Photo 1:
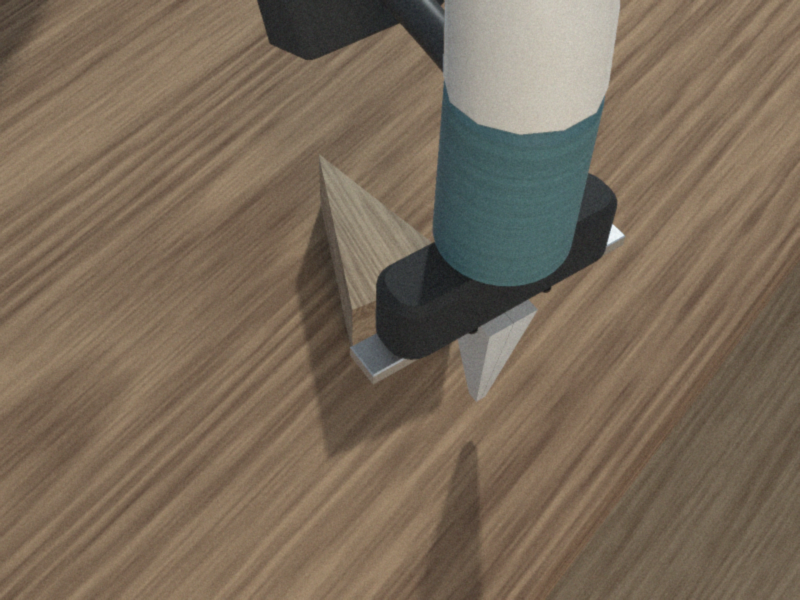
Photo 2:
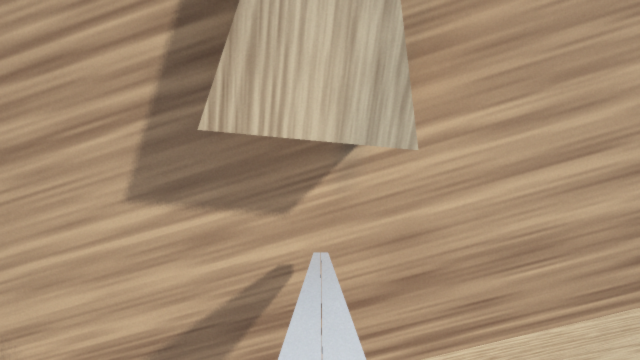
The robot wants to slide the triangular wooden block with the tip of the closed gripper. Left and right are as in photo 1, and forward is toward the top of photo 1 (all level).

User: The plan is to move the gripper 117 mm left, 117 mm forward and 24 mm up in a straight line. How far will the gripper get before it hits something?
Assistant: About 46 mm
